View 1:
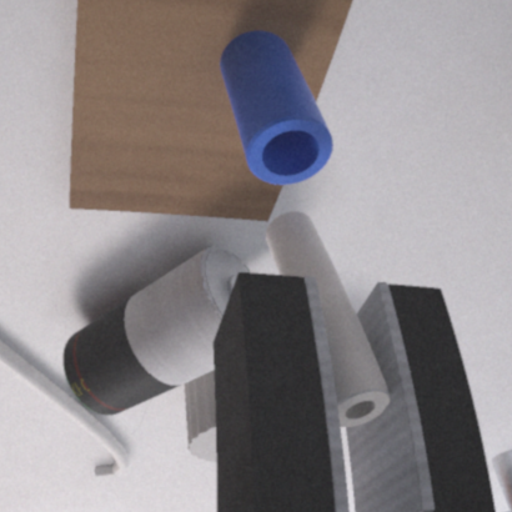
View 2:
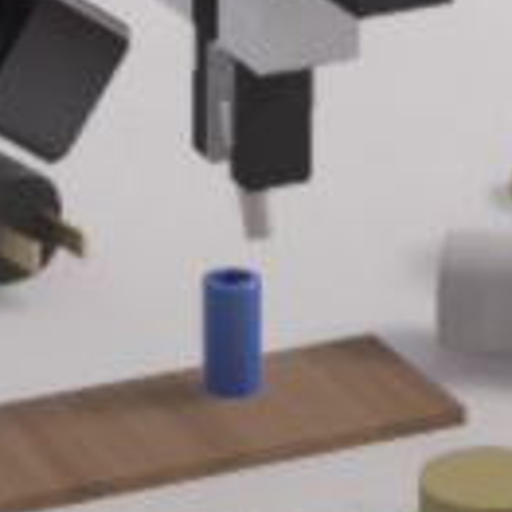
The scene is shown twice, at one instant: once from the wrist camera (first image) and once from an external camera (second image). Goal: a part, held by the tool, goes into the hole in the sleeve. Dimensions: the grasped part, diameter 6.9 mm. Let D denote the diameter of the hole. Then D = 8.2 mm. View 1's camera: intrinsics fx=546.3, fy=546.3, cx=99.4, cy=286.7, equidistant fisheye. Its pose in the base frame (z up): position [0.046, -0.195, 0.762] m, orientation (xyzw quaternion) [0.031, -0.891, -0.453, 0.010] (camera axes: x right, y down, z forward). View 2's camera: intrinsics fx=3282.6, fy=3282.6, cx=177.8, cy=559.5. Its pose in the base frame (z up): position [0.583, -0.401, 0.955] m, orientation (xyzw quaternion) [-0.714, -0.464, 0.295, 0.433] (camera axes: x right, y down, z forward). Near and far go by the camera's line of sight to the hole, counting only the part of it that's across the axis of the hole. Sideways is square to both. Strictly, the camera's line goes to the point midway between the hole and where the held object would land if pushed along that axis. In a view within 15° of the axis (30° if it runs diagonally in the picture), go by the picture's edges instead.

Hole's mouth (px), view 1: (291, 153)
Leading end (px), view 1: (289, 231)
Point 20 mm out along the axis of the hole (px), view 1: (328, 270)
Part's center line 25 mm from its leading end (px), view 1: (350, 383)
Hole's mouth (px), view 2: (231, 277)
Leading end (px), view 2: (261, 233)
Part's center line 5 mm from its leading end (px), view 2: (257, 211)
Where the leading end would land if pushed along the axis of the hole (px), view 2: (261, 271)
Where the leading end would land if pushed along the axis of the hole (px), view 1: (277, 189)
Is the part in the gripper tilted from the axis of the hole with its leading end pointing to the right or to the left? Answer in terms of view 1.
Left
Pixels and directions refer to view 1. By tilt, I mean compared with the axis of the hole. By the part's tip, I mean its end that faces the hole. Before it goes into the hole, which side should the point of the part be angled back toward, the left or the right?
It should be angled back toward the right.
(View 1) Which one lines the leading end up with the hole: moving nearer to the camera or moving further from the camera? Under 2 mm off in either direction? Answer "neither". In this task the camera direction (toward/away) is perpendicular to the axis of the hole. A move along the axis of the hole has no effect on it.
Nearer
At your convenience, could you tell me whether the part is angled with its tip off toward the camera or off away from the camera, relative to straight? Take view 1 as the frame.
Away
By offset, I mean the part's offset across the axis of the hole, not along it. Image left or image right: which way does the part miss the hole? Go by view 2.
Image right
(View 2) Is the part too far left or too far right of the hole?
right
